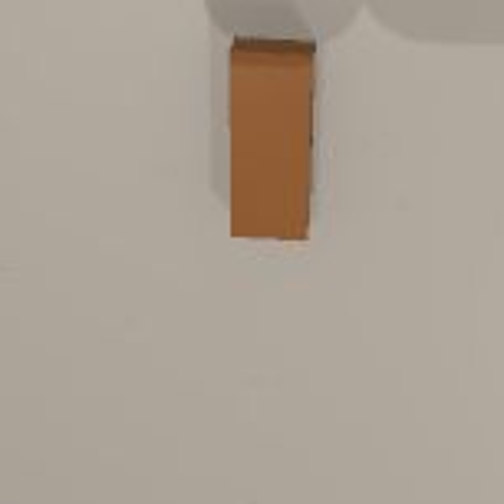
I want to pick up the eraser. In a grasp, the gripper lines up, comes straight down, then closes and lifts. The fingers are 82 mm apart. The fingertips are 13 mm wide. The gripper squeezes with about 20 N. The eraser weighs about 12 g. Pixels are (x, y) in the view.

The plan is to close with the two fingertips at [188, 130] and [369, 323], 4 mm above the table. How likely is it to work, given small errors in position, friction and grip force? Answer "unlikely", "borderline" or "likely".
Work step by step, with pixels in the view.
Way in: clear.
The fingers overlap it by 8 mm from their tips.
They only catch its edge, so the first finger pushes it aside.
Answer: unlikely
